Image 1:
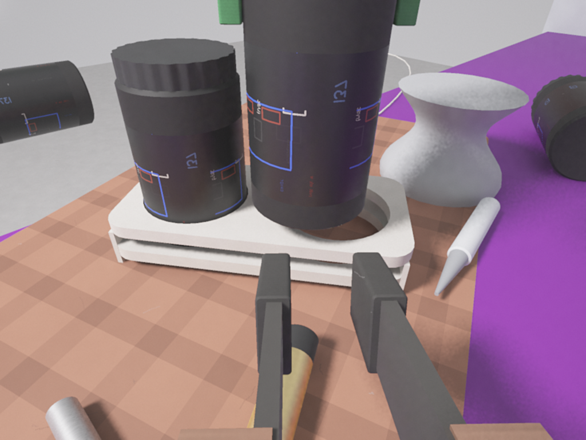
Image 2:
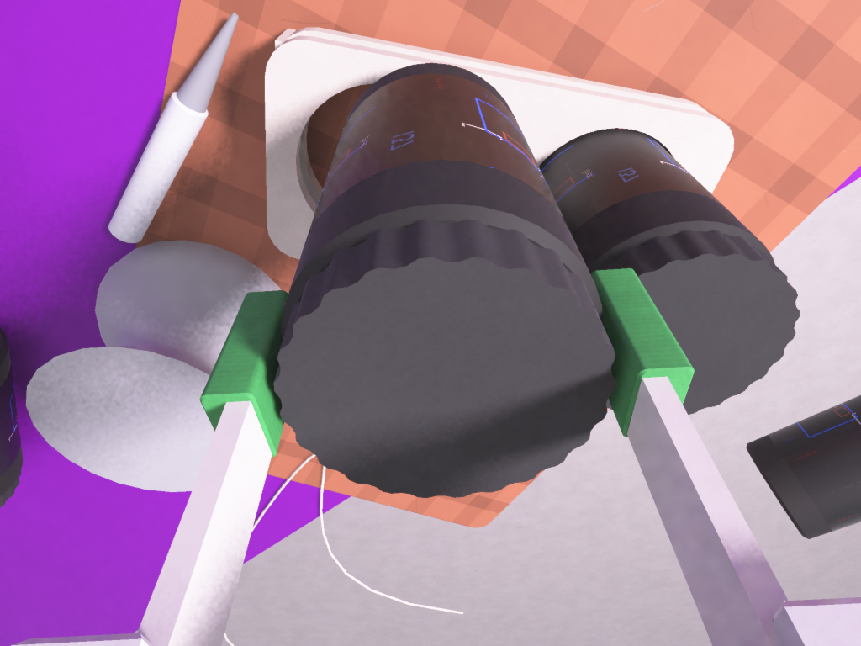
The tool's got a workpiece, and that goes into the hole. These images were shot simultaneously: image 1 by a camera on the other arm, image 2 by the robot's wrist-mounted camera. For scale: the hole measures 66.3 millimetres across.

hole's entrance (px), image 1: (336, 207)
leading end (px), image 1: (308, 198)
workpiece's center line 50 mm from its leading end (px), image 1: (312, 113)
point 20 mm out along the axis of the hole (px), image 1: (339, 178)
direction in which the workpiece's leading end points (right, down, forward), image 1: [-0.02, 0.81, 0.59]
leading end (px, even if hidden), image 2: (430, 159)
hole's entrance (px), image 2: (381, 174)
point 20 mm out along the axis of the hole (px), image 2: (379, 195)
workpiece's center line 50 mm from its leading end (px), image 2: (434, 225)
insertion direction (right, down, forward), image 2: [-0.02, -0.62, 0.78]
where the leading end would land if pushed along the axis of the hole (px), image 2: (430, 146)
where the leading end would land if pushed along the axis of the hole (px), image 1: (307, 217)
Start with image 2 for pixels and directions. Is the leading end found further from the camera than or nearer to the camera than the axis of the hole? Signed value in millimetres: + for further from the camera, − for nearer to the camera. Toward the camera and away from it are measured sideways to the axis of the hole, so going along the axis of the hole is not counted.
-12
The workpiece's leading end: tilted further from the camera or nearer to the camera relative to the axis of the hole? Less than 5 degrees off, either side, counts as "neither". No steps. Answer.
neither
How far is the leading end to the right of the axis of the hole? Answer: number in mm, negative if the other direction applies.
+18
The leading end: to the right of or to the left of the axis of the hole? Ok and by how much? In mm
right, 18 mm
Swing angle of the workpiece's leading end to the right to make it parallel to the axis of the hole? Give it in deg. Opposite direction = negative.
0
